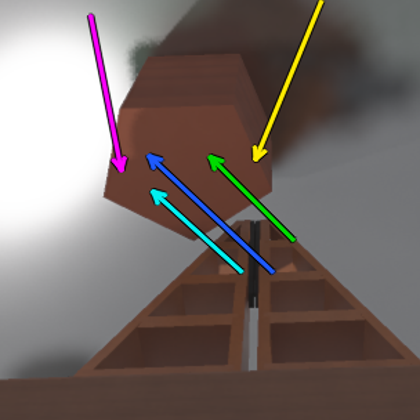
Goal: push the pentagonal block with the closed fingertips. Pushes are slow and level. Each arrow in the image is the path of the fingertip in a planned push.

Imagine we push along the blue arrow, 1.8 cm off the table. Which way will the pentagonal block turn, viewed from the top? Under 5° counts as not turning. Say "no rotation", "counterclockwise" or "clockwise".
clockwise
